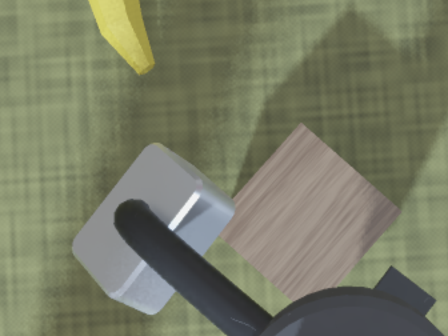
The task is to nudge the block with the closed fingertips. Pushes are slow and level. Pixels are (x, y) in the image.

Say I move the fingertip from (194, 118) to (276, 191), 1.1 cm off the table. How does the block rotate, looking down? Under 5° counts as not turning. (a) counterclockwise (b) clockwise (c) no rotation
c
